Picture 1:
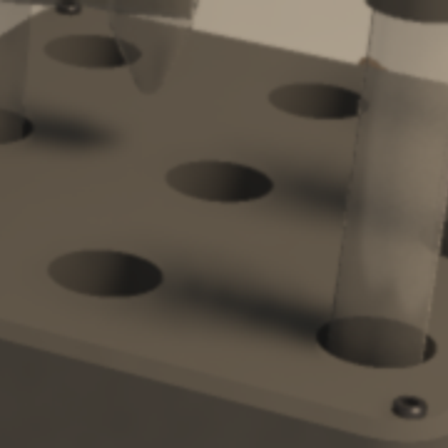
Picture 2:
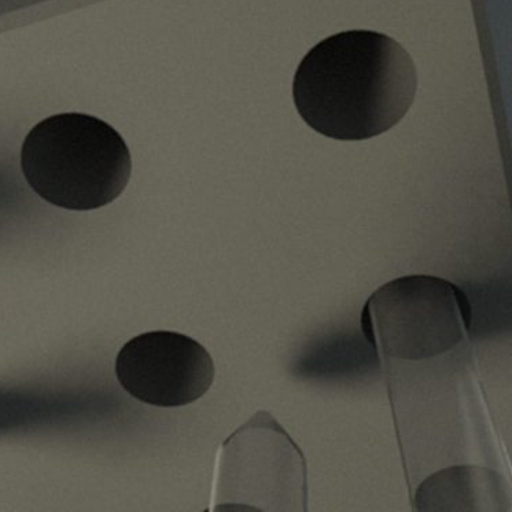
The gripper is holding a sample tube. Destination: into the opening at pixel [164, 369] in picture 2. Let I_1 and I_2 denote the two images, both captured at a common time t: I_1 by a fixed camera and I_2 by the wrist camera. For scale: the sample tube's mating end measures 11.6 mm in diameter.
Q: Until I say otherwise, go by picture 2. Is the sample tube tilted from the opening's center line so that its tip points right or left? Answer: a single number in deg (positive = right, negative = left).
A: 4
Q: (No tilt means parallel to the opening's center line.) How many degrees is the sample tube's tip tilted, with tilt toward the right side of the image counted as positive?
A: 4°
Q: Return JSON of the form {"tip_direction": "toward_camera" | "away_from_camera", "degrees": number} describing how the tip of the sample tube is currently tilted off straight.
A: {"tip_direction": "away_from_camera", "degrees": 9}
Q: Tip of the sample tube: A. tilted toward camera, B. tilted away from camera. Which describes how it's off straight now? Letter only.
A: B
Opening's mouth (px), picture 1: (219, 181)
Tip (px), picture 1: (149, 88)
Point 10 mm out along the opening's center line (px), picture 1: (226, 111)
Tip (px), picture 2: (263, 418)
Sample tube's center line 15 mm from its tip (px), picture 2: (259, 489)
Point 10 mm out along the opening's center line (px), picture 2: (160, 418)
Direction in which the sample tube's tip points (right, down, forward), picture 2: [0.18, -0.35, 0.92]
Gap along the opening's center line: 9 mm
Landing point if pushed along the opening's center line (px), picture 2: (261, 374)
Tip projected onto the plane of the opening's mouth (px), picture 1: (143, 150)
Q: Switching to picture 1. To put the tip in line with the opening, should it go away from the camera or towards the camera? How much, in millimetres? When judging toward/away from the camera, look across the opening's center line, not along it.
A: Towards, 9 mm
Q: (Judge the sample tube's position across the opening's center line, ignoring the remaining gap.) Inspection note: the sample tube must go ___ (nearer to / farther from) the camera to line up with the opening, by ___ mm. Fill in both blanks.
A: Nearer to, 9 mm
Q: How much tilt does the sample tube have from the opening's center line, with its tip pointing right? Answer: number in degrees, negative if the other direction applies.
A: 3
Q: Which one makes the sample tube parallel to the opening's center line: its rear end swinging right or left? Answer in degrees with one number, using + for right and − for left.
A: 3
